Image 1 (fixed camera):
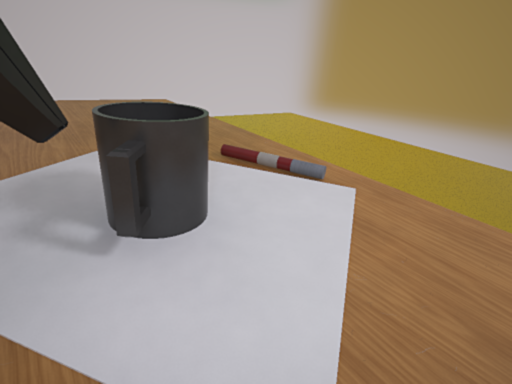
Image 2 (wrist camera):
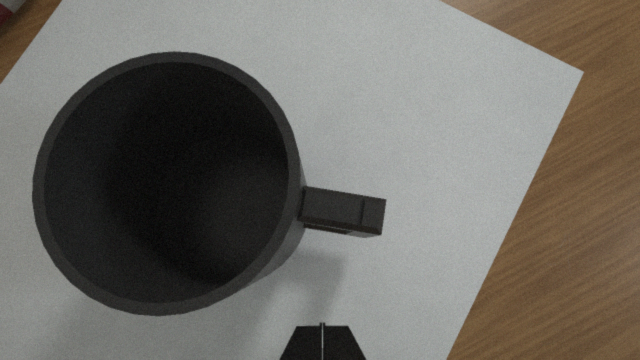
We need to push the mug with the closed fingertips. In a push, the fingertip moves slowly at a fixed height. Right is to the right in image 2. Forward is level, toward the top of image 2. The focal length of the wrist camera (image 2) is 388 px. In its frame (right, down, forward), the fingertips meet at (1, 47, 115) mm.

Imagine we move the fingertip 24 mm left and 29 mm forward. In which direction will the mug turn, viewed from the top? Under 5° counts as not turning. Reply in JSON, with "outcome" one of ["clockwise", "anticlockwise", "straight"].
{"outcome": "straight"}
